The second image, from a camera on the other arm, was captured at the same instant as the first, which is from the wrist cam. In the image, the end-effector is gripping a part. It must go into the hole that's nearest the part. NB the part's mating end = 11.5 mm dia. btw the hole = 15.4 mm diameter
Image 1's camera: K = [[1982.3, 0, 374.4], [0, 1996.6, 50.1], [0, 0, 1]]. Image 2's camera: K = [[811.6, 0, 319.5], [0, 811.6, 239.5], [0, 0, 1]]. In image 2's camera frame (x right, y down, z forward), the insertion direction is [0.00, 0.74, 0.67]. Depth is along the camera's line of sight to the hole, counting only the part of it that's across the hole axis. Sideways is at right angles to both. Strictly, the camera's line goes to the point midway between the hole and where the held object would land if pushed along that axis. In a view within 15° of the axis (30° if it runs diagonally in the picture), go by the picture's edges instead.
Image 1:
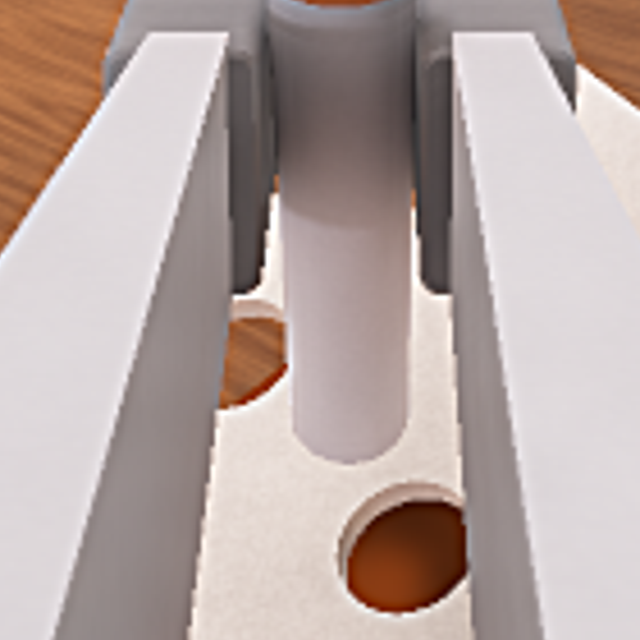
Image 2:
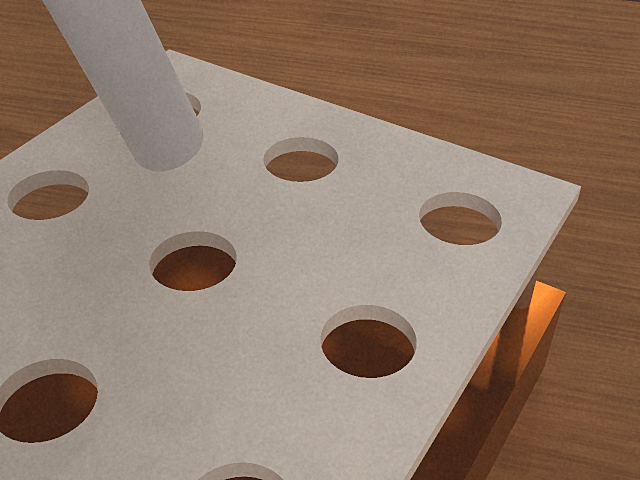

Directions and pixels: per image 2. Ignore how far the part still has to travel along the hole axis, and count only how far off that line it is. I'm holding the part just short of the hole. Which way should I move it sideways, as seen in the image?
Right.

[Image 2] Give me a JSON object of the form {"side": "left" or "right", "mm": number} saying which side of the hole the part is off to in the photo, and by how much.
{"side": "left", "mm": 0.9}

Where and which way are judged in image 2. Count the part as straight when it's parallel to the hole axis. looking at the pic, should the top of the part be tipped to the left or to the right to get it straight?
right

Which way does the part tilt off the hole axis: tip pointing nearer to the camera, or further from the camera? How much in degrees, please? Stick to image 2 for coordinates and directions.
Further, 2°

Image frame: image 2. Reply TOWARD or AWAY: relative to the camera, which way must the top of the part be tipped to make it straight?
AWAY

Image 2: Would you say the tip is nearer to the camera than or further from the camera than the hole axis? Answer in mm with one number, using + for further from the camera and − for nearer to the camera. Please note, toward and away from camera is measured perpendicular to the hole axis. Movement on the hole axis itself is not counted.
-0.1
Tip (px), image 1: (349, 417)
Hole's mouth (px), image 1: (406, 545)
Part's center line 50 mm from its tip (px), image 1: (343, 60)
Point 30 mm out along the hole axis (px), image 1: (323, 385)
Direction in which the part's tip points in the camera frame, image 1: [0.00, 0.69, 0.72]
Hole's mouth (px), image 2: (193, 260)
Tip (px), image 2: (171, 148)
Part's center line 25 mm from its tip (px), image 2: (99, 12)
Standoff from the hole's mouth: 24.3 mm
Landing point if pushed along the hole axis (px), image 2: (188, 261)
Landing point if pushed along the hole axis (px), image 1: (415, 545)

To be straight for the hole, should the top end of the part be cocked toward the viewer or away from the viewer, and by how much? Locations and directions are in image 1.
Away from the viewer, 7°

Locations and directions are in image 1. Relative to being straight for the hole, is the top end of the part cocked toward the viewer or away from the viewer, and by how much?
Toward the viewer, 7°
